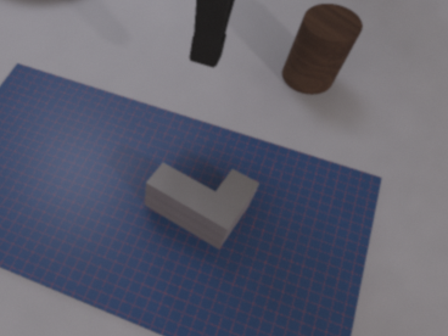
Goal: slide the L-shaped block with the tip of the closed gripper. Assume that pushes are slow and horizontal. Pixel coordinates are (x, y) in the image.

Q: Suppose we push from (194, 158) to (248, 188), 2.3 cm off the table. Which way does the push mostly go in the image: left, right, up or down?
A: right

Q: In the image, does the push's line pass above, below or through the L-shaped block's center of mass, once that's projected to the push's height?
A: Above it

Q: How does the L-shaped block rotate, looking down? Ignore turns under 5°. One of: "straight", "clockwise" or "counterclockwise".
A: clockwise
